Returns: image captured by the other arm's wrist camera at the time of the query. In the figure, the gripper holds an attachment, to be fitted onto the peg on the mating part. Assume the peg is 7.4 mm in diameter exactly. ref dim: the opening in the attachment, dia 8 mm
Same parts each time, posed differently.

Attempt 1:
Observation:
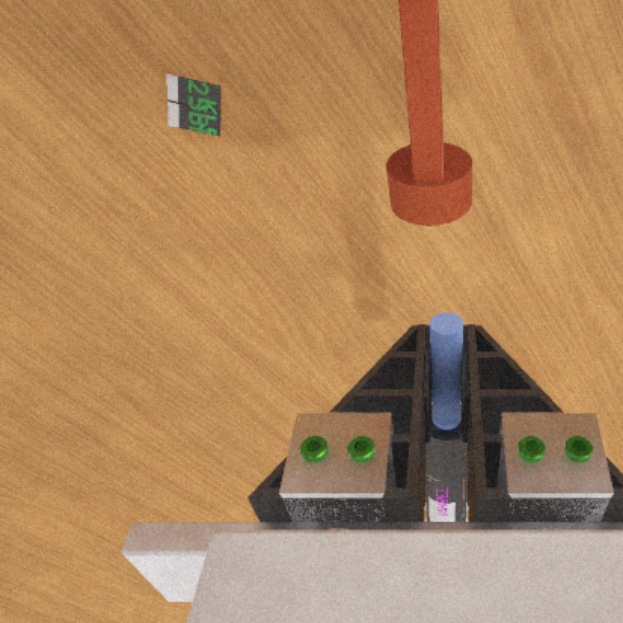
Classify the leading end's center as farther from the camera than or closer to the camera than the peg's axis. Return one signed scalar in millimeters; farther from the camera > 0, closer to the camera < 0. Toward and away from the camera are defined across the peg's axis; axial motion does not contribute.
0
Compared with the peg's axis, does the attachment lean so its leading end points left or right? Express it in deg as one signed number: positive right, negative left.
2
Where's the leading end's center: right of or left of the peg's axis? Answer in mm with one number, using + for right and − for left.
-3
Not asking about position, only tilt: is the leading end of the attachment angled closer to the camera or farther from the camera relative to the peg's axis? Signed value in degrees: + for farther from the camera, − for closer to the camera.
4
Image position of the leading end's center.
[431, 202]
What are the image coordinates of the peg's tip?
[446, 323]

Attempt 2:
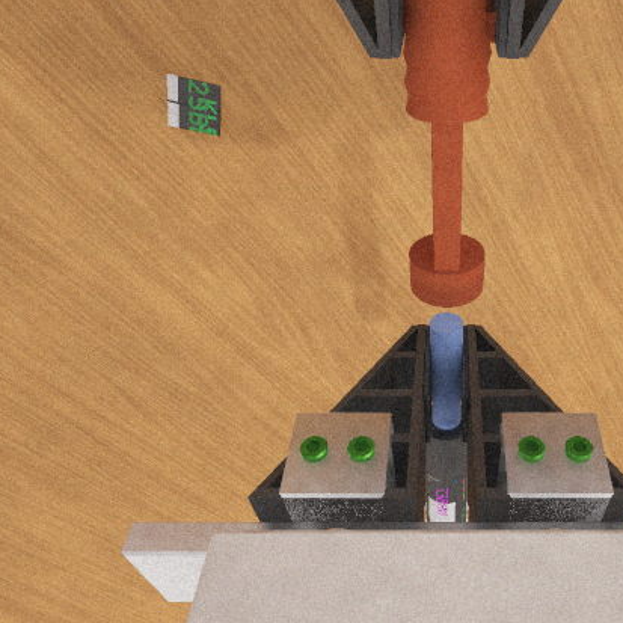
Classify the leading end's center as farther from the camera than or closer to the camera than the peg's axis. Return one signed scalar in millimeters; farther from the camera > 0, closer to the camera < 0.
0
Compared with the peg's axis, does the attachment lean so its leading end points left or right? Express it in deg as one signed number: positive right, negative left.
0
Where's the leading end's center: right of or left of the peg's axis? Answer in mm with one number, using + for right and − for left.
0
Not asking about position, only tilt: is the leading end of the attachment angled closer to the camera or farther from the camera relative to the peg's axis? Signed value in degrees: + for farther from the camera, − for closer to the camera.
0
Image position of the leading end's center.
[447, 285]
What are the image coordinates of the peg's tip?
[446, 323]

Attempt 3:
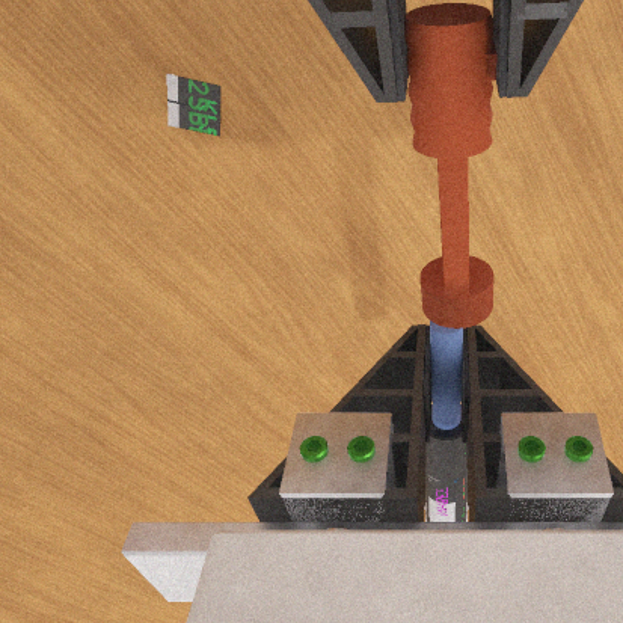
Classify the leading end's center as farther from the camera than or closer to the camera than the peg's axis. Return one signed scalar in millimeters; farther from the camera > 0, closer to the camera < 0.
0
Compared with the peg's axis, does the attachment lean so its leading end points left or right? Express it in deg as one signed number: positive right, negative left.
2
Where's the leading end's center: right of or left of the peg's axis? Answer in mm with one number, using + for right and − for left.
2
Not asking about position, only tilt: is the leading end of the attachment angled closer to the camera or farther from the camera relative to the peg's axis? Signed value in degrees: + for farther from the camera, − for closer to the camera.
1
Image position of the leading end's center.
[457, 305]
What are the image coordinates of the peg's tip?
[446, 323]

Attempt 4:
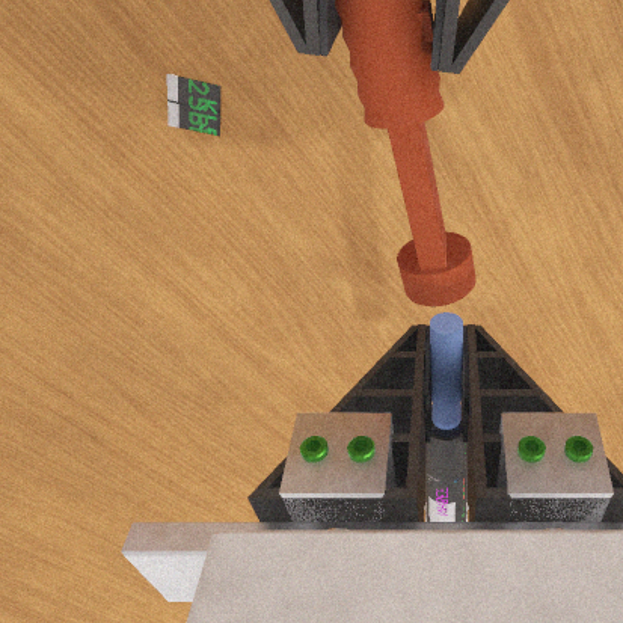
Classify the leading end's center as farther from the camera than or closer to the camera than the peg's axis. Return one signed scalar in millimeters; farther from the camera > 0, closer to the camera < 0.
1
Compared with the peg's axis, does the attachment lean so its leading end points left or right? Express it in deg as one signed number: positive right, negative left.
9
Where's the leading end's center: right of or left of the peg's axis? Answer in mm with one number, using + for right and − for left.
-1
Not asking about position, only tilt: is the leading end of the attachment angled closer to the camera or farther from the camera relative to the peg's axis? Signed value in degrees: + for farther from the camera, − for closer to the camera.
0
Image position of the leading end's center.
[440, 284]
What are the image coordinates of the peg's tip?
[446, 323]

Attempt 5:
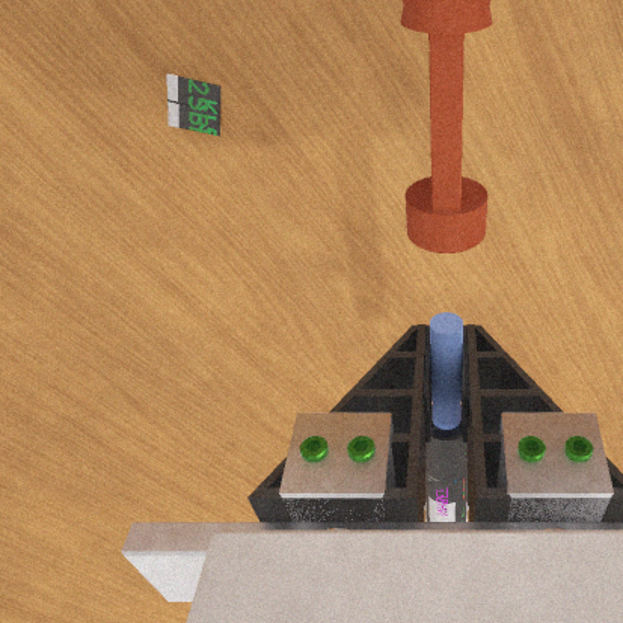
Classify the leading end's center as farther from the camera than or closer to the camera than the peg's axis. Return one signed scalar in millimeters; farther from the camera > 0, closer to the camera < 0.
0
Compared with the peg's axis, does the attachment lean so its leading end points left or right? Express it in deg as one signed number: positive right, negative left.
0
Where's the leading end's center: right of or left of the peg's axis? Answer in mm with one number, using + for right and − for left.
0
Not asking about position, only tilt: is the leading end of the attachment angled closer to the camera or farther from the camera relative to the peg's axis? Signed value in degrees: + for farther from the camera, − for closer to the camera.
0
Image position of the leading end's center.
[446, 232]
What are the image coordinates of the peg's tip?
[446, 323]
